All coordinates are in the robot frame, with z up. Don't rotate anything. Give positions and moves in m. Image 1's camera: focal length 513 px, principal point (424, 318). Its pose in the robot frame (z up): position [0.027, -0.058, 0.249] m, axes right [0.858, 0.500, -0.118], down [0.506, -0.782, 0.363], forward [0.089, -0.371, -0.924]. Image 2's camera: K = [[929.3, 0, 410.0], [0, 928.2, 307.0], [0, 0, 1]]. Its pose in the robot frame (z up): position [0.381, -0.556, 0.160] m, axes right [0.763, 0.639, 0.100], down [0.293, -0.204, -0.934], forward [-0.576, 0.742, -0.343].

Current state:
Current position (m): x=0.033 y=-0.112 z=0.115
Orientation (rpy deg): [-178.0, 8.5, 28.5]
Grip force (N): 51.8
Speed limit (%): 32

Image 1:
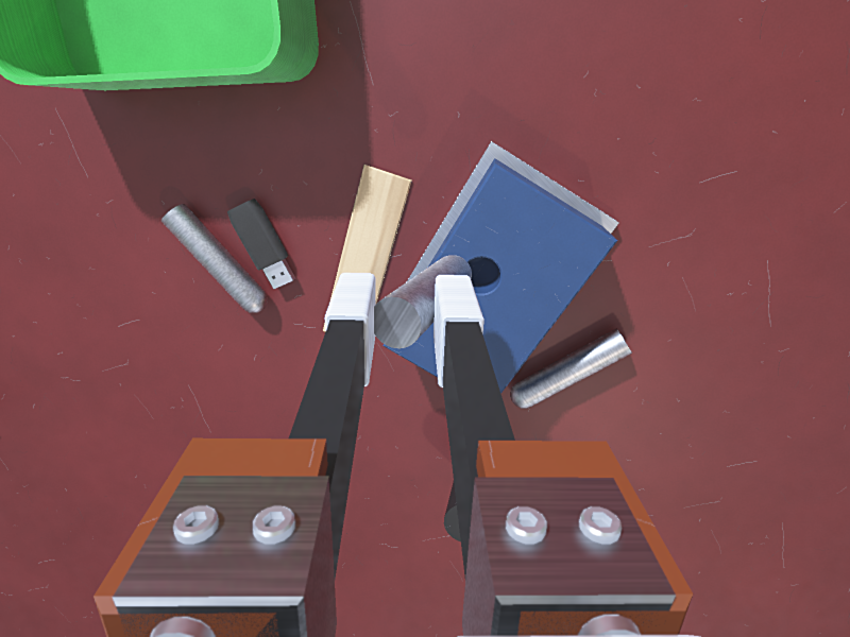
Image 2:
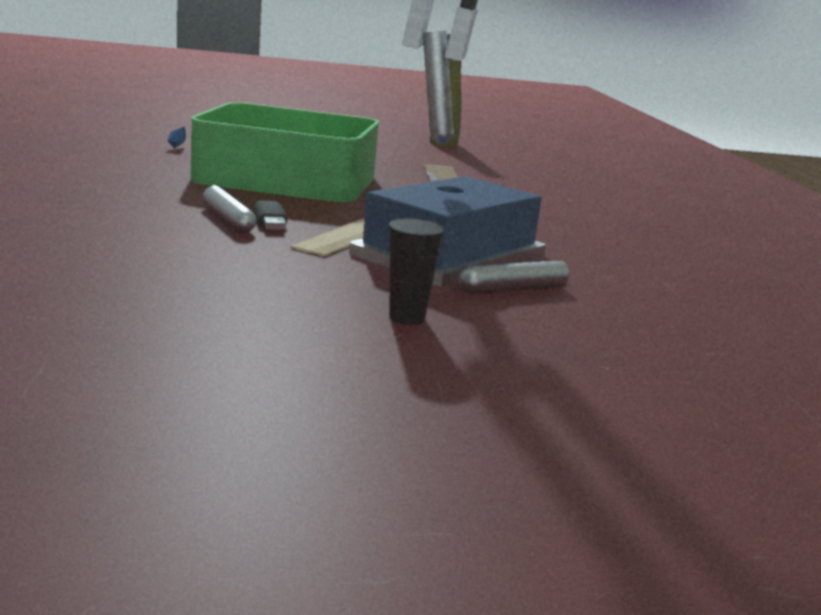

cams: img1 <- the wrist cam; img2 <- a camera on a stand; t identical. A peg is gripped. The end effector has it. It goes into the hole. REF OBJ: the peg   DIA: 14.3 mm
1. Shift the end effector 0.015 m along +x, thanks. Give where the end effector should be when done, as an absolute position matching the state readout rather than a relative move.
x=0.048 y=-0.112 z=0.115
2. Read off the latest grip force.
51.8 N
